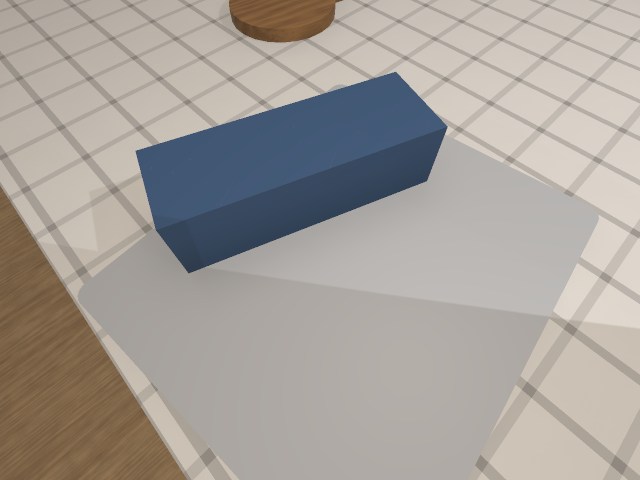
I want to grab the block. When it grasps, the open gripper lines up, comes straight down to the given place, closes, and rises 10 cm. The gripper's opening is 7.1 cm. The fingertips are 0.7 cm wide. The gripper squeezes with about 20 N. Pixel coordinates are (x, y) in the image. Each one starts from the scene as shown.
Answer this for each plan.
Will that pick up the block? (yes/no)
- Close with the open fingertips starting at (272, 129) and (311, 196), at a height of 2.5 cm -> no
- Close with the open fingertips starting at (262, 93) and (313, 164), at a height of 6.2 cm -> no
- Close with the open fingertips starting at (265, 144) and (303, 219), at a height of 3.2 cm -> no
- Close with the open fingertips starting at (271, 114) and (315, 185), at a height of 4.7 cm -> yes
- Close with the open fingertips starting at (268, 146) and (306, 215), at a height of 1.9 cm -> yes
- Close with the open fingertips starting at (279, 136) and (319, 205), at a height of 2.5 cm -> yes
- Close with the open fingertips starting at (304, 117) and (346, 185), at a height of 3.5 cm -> yes
